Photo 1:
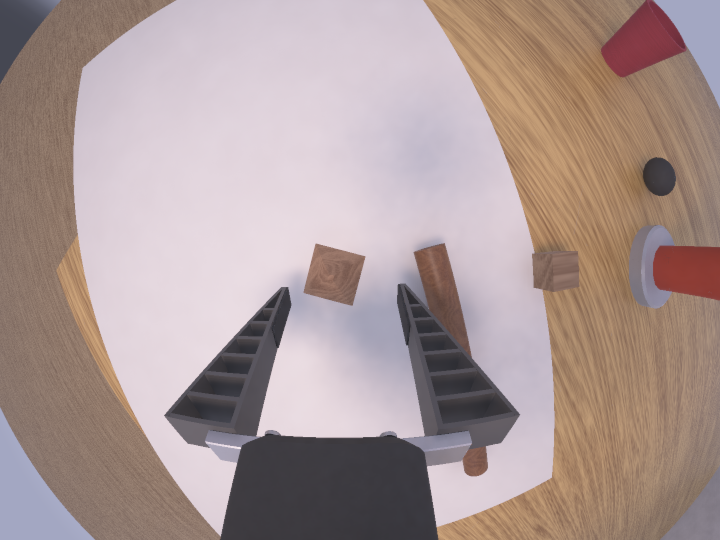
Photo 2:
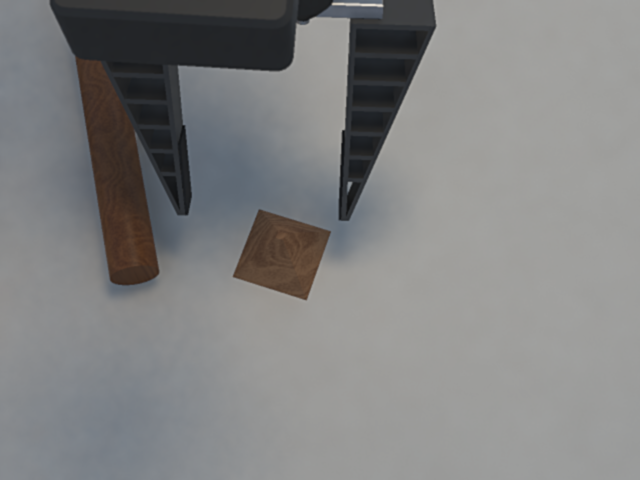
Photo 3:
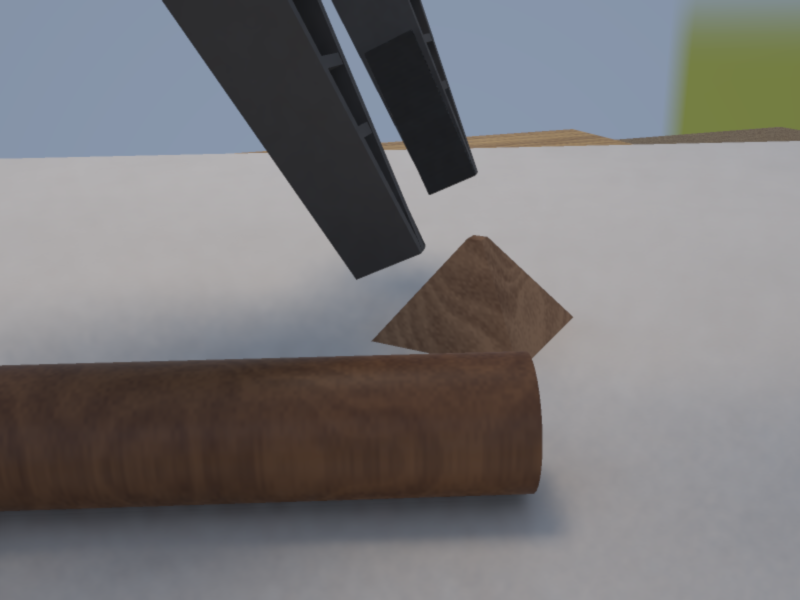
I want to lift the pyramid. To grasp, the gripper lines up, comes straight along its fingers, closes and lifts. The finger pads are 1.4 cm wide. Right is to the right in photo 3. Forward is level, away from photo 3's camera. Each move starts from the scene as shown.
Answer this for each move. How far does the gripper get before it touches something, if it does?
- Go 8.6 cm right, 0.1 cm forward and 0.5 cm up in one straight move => All the way
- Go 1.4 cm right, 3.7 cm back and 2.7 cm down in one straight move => About 2.2 cm
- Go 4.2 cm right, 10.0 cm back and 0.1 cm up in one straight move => All the way
